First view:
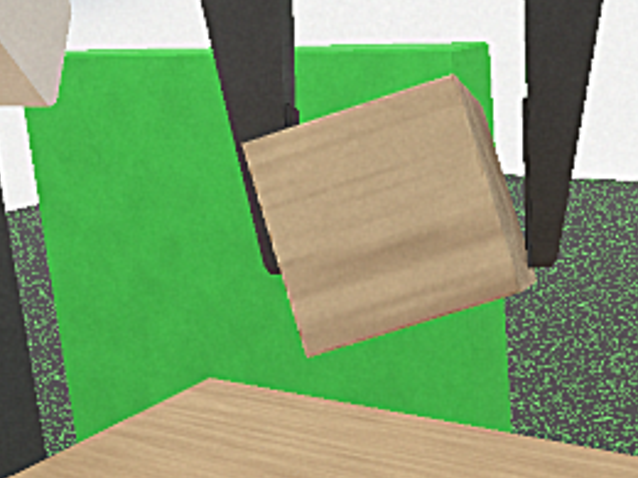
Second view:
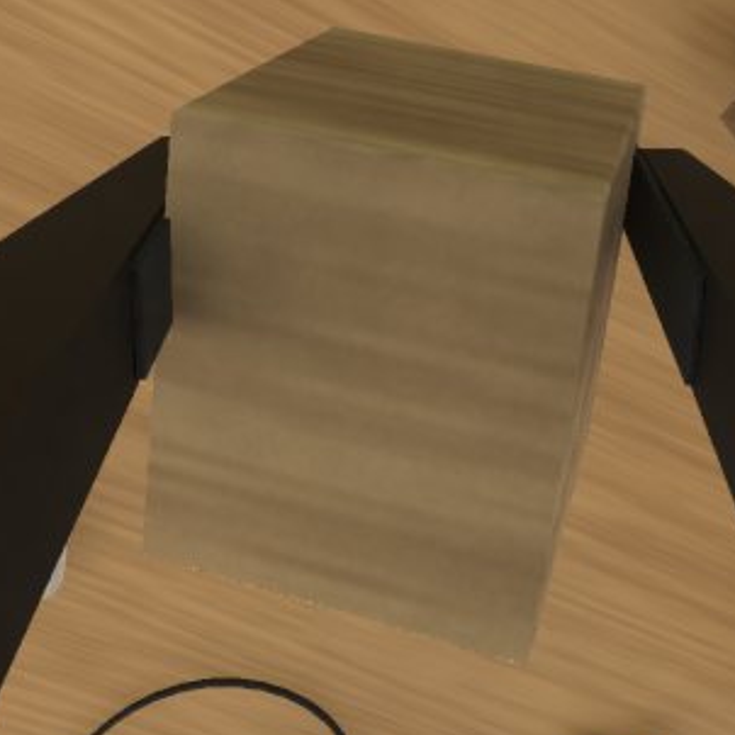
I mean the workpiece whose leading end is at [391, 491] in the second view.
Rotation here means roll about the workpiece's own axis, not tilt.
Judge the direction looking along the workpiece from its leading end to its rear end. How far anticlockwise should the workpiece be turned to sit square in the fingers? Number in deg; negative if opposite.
-16

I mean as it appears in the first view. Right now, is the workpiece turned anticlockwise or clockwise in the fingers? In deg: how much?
anticlockwise, 16°

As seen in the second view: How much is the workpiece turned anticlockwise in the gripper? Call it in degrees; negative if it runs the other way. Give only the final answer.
-16
